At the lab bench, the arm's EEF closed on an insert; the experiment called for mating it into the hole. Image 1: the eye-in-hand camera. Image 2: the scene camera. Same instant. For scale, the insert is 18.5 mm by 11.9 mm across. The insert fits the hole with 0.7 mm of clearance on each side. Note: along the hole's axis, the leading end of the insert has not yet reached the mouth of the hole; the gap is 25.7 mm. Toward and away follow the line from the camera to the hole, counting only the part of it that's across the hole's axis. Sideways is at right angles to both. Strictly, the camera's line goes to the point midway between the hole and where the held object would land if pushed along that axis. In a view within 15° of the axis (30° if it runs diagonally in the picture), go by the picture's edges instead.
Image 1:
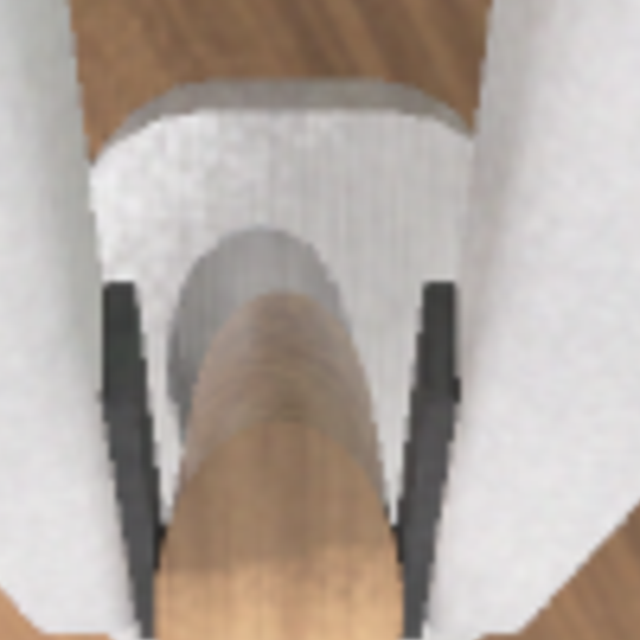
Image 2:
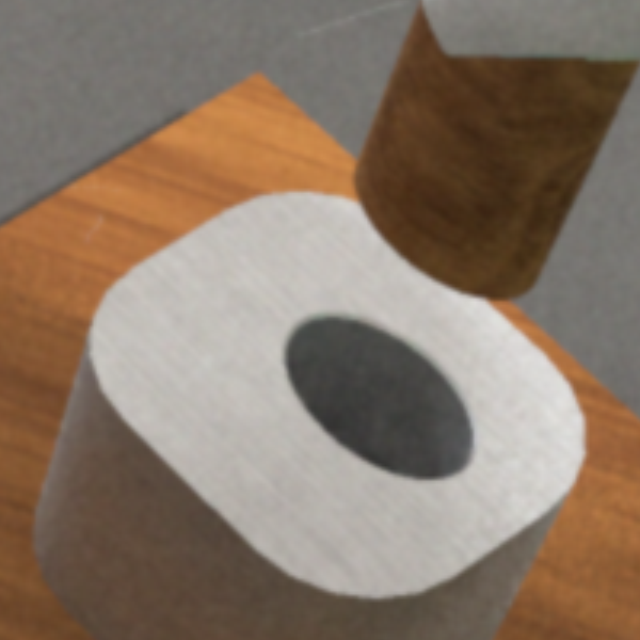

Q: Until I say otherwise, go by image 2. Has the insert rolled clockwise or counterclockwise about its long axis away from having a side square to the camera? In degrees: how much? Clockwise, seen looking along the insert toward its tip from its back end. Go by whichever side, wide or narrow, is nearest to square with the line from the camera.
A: Clockwise, 27 deg

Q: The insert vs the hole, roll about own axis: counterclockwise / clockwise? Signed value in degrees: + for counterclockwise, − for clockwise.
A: 0

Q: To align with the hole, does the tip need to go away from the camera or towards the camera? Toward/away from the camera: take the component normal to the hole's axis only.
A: Away

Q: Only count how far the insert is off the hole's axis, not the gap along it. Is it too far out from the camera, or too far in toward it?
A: Too far in toward the camera, 1.5 mm.

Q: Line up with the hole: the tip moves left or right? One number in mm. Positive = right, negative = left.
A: 0.5

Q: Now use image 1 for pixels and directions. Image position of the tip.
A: [282, 444]

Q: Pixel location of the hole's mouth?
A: [260, 372]

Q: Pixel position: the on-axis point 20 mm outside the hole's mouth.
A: [258, 429]

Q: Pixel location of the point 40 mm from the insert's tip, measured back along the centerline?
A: [279, 616]

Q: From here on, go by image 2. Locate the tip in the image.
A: [446, 220]

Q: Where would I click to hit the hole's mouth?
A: [380, 394]

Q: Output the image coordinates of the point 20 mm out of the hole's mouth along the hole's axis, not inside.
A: [440, 253]

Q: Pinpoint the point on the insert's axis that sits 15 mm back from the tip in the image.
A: [498, 100]

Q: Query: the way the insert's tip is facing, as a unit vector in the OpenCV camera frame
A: [-0.07, 0.53, 0.85]

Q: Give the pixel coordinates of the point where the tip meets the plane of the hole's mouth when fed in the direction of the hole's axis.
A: [369, 405]

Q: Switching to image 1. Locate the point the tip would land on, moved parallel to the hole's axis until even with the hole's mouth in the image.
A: [282, 369]

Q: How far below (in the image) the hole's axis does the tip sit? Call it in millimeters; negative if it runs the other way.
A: -0.2
